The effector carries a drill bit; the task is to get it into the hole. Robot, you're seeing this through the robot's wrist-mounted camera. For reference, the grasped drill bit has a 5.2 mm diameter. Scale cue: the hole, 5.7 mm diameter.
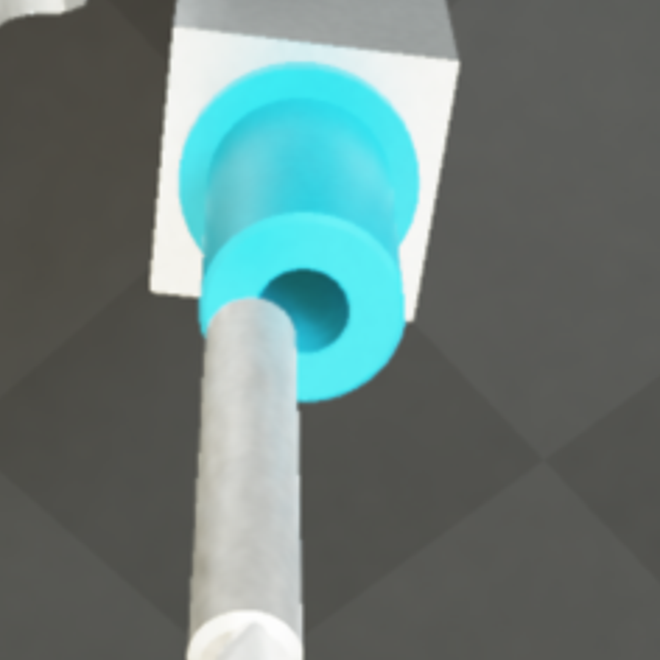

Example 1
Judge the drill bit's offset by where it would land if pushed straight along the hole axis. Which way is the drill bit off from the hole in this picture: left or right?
left

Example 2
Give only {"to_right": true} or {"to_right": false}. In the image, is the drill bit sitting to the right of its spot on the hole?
{"to_right": false}

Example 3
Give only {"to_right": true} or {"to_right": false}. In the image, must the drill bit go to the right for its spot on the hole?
{"to_right": true}

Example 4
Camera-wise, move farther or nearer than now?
Farther

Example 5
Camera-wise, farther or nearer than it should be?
Nearer
